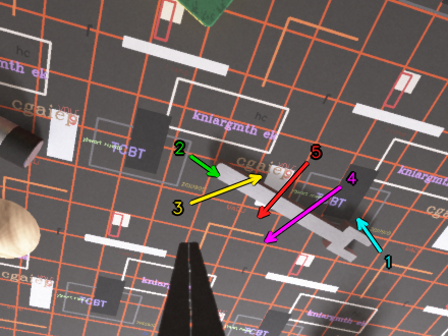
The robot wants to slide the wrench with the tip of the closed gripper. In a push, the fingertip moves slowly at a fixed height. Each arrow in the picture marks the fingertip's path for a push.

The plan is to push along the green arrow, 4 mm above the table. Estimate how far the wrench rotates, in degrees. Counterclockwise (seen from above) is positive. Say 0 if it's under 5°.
0
